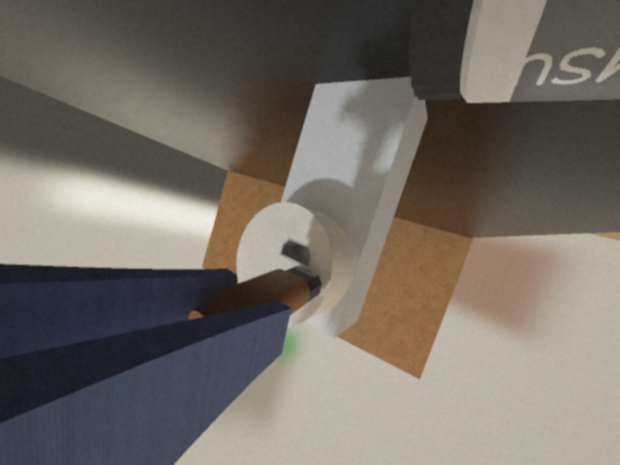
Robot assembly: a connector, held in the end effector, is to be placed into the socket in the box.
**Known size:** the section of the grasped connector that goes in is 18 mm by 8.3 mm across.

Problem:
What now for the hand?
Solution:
Swing the connector's rear end 11 deg toward the top of the picture, pivoting on its tip. Shift the connector 13 mm toward the top of the picture and 8 mm away from the viewer. Then slide it straight in.

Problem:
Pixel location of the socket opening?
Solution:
(296, 251)

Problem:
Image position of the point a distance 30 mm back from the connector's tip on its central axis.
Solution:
(262, 301)

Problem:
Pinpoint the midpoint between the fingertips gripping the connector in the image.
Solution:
(254, 306)

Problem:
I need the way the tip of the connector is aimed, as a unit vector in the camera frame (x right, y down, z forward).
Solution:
[0.49, -0.10, 0.87]

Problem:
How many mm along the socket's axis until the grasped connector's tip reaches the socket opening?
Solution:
3 mm

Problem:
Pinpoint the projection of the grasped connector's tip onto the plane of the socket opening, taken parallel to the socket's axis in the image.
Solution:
(309, 277)

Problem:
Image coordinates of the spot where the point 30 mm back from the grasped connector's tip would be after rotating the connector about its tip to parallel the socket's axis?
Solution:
(260, 285)

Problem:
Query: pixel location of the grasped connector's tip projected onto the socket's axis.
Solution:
(292, 251)
